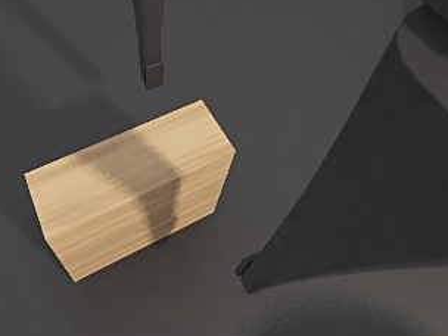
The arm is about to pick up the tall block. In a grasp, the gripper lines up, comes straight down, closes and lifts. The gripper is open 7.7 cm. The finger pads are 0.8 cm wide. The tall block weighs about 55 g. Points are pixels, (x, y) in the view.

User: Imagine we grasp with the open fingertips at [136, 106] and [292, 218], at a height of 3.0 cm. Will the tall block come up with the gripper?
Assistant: No
